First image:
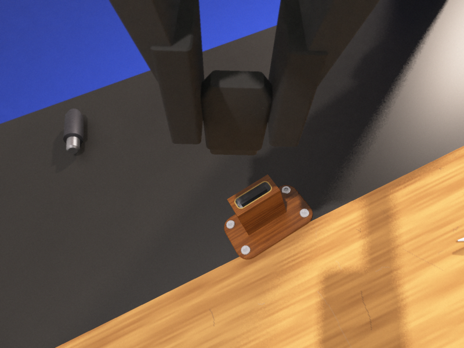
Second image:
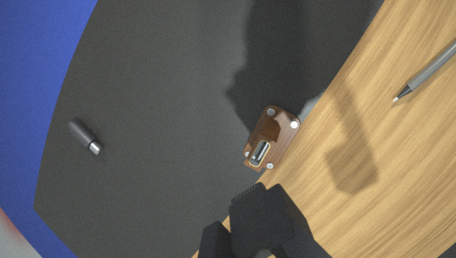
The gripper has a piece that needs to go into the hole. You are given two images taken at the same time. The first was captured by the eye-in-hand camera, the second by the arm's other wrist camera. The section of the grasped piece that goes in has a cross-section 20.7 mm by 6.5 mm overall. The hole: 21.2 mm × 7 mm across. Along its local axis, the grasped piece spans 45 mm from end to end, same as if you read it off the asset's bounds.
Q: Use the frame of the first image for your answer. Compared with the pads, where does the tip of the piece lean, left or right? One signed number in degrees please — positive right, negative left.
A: 0.0
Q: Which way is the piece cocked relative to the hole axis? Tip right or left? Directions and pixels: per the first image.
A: Left
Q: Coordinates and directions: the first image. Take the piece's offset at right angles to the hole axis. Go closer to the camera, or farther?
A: Farther.
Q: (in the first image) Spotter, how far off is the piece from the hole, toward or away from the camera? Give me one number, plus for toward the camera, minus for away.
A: +3.0 mm
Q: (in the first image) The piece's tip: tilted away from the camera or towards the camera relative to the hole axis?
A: Away
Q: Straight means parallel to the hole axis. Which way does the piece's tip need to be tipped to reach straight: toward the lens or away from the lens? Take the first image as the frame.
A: Toward the lens, by 16.2°.
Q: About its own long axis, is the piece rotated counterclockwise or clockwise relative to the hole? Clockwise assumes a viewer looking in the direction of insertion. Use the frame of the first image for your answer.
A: Clockwise
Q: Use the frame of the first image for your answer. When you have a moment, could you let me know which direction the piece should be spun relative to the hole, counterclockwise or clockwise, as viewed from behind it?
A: Counterclockwise
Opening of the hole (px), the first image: [253, 194]
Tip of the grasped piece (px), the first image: [233, 148]
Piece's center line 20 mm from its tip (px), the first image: [235, 123]
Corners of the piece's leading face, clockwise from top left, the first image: [210, 141], [257, 142], [257, 155], [209, 154]
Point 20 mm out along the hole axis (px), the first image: [244, 175]
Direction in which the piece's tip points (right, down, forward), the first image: [-0.03, 0.39, 0.92]
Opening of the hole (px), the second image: [259, 153]
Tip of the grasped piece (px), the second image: [248, 194]
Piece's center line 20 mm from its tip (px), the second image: [252, 217]
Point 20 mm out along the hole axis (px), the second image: [253, 168]
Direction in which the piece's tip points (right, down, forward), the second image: [-0.04, -0.35, 0.93]
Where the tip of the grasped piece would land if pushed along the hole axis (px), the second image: [263, 156]
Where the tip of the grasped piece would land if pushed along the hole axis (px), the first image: [255, 198]
